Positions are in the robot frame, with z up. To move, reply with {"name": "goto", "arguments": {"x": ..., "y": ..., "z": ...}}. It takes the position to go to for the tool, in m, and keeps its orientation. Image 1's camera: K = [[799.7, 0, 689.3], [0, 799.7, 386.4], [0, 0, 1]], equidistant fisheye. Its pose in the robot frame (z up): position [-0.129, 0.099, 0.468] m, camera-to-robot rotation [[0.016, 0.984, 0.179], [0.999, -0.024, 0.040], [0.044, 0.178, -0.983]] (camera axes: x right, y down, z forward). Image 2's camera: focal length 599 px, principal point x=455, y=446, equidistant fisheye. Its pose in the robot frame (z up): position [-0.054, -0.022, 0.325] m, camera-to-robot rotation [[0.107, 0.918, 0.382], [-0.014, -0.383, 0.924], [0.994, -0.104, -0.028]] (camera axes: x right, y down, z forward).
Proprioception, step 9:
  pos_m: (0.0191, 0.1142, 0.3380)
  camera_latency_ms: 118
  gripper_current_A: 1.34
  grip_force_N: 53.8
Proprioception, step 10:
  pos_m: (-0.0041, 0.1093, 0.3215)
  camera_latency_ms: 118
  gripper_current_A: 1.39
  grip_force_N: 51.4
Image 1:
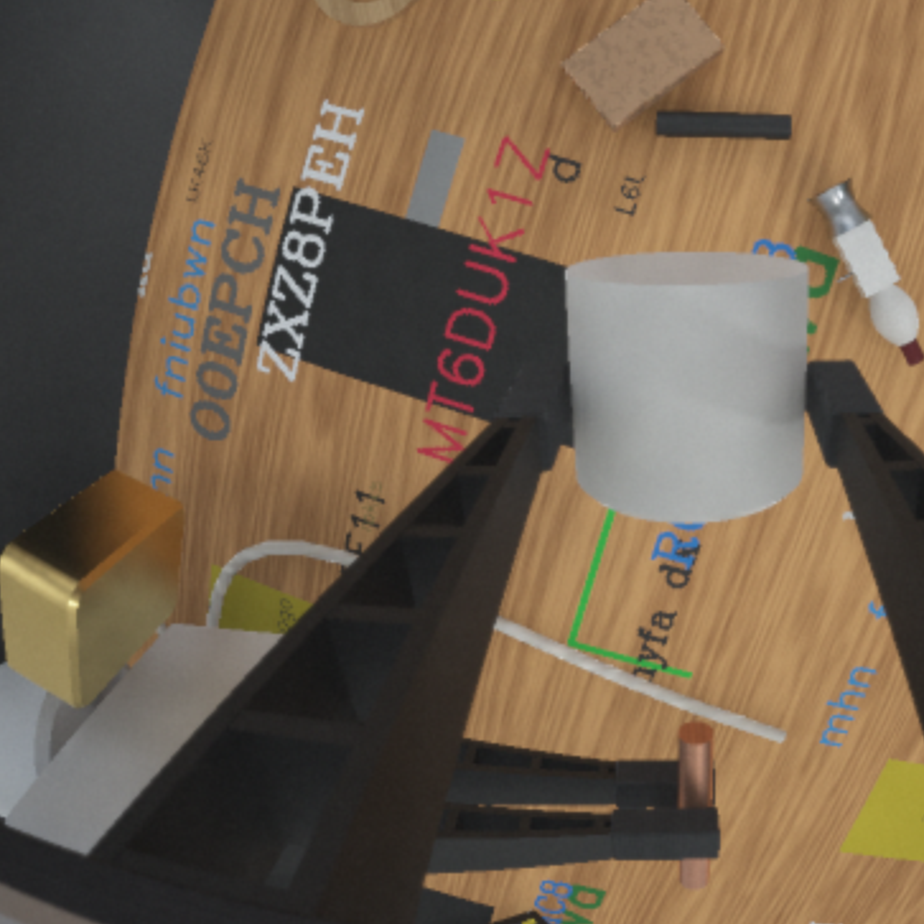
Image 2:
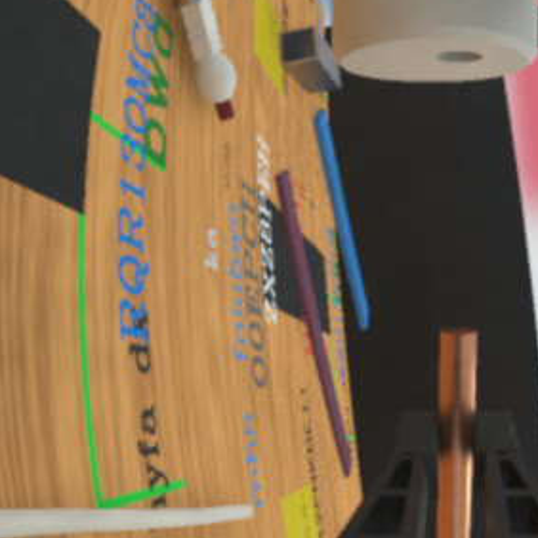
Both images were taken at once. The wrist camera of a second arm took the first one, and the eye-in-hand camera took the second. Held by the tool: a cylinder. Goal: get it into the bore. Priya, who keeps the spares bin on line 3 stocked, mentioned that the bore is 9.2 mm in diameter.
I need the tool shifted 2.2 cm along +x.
{"name": "goto", "arguments": {"x": 0.0179, "y": 0.1093, "z": 0.3215}}

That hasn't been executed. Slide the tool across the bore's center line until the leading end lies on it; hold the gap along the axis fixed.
{"name": "goto", "arguments": {"x": -0.0041, "y": 0.1038, "z": 0.3214}}
